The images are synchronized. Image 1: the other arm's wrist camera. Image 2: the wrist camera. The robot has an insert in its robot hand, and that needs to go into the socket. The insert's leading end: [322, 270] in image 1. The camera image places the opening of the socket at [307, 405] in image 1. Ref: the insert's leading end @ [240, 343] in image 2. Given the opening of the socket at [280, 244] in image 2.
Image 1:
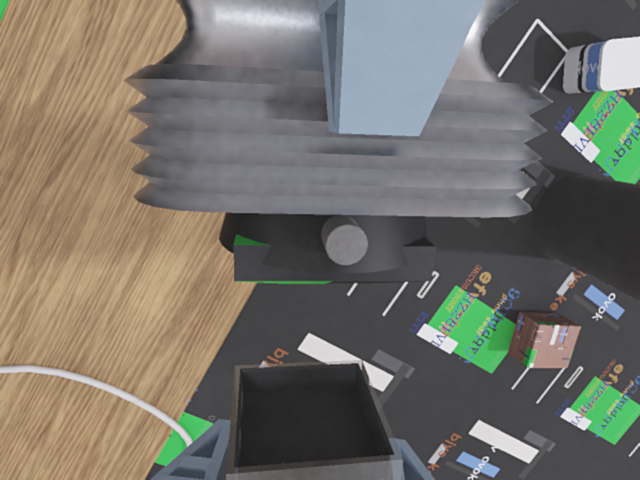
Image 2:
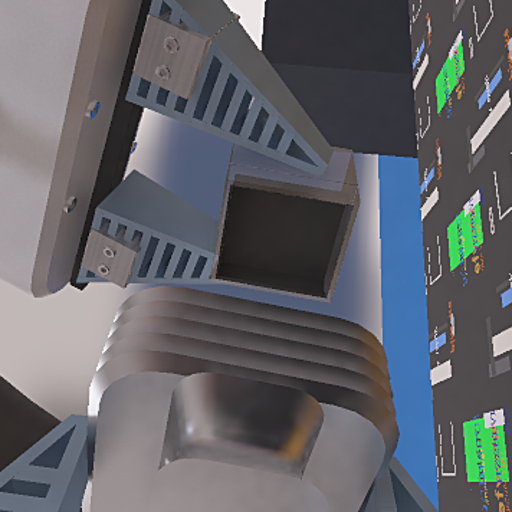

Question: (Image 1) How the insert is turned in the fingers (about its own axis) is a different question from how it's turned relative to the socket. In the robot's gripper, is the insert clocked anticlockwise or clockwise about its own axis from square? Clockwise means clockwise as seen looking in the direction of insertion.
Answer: clockwise
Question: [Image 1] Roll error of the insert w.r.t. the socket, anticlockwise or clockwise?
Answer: clockwise
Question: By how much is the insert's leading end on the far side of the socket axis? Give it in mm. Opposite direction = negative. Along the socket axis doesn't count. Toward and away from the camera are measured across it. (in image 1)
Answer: -7.6
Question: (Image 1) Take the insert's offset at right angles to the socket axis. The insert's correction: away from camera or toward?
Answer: Away from the camera.
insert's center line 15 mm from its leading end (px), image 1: [326, 193]
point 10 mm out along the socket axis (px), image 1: [308, 369]
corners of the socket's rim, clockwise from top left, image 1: [242, 369], [356, 364], [390, 452], [237, 464]
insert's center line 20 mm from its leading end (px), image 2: [231, 422]
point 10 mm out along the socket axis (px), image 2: [279, 267]
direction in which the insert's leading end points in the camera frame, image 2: [0.10, -0.50, 0.86]
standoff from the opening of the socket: 37.7 mm
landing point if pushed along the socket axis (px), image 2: [252, 241]
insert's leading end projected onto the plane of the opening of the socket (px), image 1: [314, 429]
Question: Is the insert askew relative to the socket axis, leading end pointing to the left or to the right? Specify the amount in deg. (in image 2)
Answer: 1° left
